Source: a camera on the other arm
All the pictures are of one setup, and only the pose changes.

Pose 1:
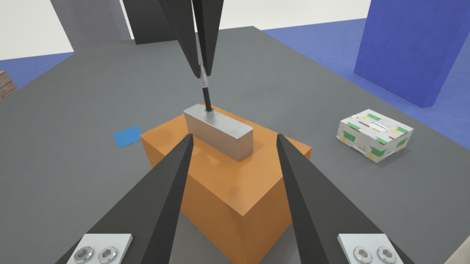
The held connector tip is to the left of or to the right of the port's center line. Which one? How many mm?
Left, 0.5 mm
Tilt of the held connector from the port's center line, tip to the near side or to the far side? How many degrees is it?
Near side, 4 degrees
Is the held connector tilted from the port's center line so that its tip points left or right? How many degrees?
Right, 1 degree

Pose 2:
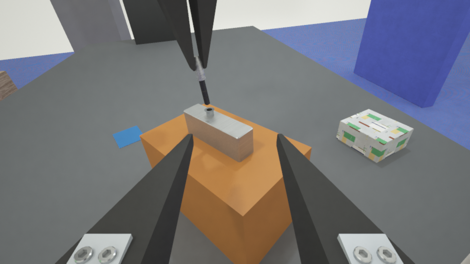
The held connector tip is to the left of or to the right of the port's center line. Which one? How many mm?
Left, 1.2 mm
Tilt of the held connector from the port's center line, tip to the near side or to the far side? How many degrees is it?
Near side, 2 degrees
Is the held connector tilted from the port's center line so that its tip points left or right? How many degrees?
Right, 5 degrees

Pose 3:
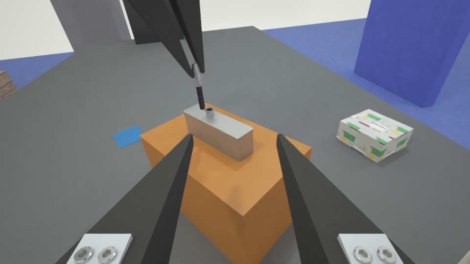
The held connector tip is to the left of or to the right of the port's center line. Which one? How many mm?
Left, 7.8 mm
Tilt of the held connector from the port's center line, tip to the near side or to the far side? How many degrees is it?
0 degrees
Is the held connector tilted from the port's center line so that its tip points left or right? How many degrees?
0 degrees

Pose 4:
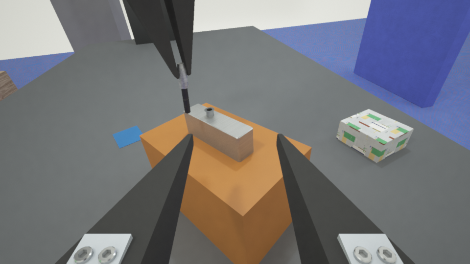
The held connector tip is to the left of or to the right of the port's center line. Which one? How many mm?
Left, 24.9 mm
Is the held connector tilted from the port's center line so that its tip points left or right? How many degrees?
Left, 3 degrees

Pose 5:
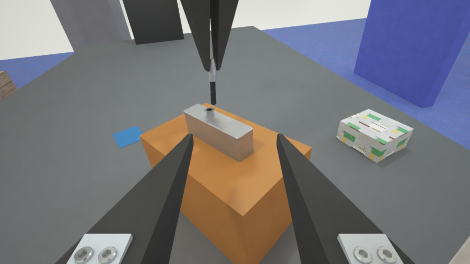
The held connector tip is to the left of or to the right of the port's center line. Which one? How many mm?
Right, 6.0 mm
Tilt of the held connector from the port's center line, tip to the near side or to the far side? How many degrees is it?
Near side, 3 degrees
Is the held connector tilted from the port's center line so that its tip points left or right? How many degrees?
Left, 5 degrees

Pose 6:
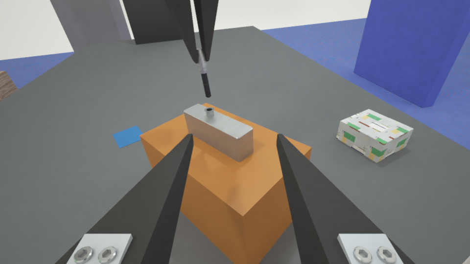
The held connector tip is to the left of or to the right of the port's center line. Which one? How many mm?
Right, 1.5 mm
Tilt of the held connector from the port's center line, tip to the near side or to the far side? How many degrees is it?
Far side, 1 degree
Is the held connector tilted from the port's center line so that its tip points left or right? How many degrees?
Right, 3 degrees

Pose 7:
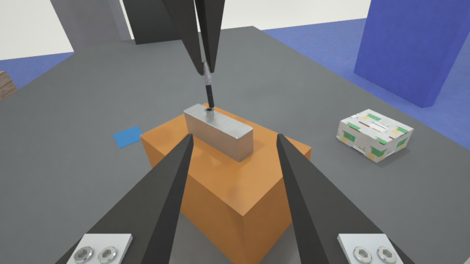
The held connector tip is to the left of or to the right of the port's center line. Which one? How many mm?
Right, 3.3 mm
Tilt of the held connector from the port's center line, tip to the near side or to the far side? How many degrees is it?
0 degrees
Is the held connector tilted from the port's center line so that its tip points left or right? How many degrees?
Right, 1 degree

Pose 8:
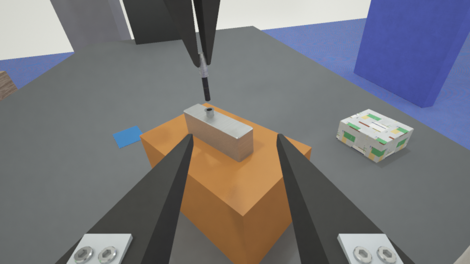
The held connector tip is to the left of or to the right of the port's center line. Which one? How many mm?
0.0 mm
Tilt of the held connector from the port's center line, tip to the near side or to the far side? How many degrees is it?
0 degrees
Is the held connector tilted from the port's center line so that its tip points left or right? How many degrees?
0 degrees
